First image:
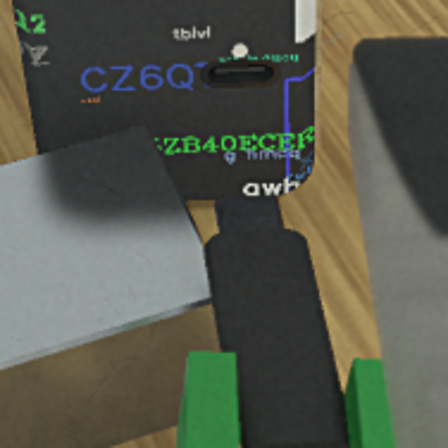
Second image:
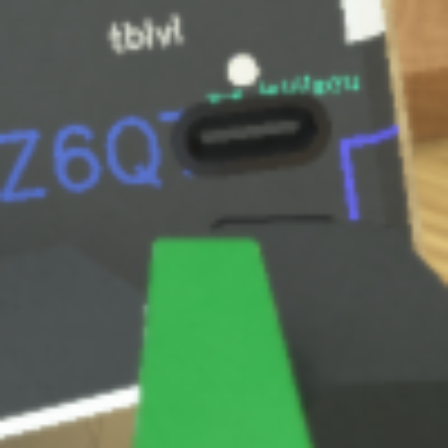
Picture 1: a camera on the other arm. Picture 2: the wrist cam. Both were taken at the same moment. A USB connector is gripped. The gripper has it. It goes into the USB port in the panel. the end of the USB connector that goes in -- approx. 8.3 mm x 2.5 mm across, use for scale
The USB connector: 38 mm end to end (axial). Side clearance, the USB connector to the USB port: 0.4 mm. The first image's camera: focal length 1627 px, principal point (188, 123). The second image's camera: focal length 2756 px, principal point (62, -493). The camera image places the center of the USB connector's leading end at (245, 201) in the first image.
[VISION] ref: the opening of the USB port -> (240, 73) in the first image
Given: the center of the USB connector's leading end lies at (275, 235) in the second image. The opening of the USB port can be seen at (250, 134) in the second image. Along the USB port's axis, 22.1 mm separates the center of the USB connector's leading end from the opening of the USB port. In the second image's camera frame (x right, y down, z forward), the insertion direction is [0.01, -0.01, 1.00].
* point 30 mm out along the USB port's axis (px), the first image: (247, 245)
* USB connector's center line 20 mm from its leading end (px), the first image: (271, 327)
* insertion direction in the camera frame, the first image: [-0.01, -0.72, 0.70]
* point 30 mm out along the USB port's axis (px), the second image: (281, 256)
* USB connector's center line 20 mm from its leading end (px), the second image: (345, 326)
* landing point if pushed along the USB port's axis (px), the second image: (253, 148)
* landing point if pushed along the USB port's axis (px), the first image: (241, 78)
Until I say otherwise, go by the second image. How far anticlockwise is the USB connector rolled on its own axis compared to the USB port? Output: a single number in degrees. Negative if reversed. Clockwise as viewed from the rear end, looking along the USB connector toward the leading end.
-8
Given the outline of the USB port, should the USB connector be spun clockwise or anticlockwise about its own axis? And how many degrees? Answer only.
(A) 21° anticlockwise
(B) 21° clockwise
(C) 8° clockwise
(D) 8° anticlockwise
D
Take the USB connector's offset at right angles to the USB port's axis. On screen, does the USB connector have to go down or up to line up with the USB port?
Up
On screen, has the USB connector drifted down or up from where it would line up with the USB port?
Down
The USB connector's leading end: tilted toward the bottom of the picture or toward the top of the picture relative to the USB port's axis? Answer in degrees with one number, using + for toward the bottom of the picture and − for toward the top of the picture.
2
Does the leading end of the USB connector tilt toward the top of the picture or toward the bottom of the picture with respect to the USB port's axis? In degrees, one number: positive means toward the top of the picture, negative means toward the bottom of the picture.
-2
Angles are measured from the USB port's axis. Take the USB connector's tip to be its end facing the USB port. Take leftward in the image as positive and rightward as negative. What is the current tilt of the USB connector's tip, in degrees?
7°
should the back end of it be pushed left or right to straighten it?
left
